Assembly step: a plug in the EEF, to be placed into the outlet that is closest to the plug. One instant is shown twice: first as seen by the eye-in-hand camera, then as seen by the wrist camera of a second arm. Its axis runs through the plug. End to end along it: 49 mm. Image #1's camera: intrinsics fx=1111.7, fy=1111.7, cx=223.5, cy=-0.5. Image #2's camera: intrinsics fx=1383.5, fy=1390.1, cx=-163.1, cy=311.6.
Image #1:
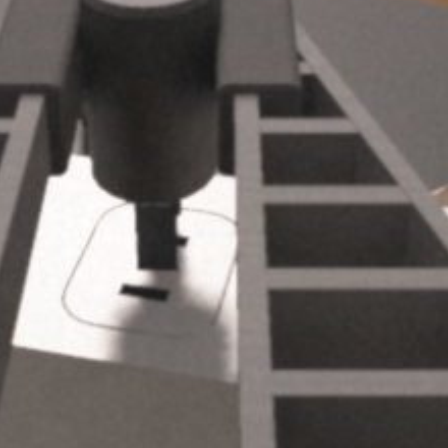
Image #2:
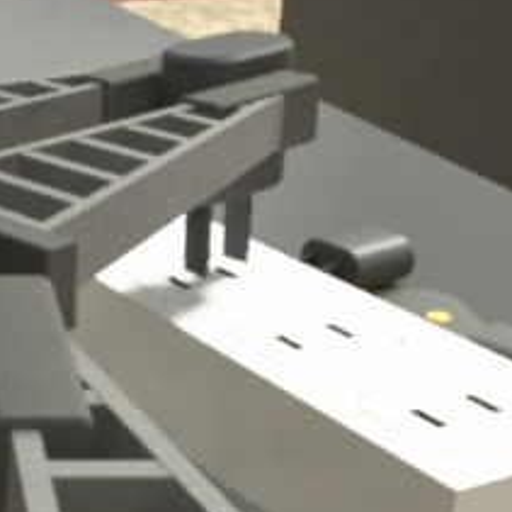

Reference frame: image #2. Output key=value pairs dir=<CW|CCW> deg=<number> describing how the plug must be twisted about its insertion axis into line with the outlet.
dir=CW deg=11.8
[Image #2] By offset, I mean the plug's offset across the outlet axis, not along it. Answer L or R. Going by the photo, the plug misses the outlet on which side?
R
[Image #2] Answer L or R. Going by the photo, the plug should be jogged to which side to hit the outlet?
L
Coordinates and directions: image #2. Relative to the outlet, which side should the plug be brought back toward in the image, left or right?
Left
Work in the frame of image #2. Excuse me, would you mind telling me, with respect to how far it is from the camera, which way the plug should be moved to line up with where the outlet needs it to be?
Nearer the camera
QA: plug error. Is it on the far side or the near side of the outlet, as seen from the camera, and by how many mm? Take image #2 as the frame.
Far side, 2.3 mm
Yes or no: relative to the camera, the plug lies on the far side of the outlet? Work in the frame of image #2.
Yes
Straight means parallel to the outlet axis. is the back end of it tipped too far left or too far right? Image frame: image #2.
left
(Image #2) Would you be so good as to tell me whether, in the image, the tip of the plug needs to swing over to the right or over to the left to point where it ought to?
It needs to swing 1.6° over to the left.
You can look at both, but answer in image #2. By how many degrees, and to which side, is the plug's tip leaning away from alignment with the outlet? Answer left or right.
1.6 degrees, right
